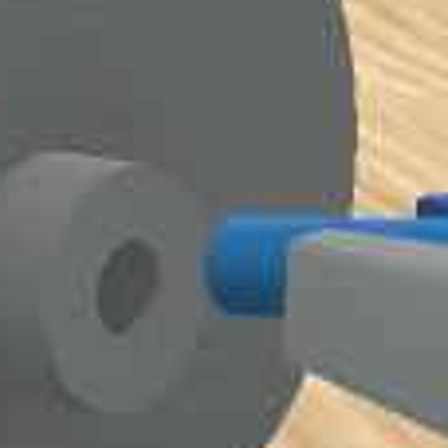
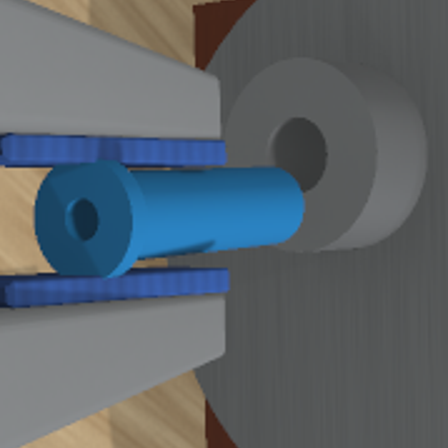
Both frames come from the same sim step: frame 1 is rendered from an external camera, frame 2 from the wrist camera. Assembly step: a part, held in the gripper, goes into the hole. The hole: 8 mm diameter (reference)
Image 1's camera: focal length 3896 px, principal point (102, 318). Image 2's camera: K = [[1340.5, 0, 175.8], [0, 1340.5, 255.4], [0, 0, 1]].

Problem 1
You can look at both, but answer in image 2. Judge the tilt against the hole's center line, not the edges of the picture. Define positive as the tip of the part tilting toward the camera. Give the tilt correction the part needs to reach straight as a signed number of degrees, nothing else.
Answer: 7.1
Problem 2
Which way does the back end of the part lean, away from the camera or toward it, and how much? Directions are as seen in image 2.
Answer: Toward the camera, 7.1 degrees.
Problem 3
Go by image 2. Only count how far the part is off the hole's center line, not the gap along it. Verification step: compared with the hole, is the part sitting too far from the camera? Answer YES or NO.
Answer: NO
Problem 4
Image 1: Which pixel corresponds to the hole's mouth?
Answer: (129, 289)
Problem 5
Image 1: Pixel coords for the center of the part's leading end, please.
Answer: (234, 266)
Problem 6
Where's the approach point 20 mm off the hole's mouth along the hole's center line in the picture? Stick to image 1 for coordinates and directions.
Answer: (327, 324)
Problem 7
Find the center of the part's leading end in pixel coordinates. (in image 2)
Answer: (270, 205)
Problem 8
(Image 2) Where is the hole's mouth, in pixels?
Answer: (296, 155)
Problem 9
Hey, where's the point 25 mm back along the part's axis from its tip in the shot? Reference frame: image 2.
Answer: (116, 217)
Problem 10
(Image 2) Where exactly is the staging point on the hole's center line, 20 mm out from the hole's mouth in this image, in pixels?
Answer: (165, 153)
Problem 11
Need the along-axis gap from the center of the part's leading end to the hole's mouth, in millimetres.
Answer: 7 mm
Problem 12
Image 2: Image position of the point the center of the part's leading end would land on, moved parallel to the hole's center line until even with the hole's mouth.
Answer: (311, 204)
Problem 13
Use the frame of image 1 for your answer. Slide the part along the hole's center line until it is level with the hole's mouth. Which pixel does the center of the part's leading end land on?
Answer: (169, 256)
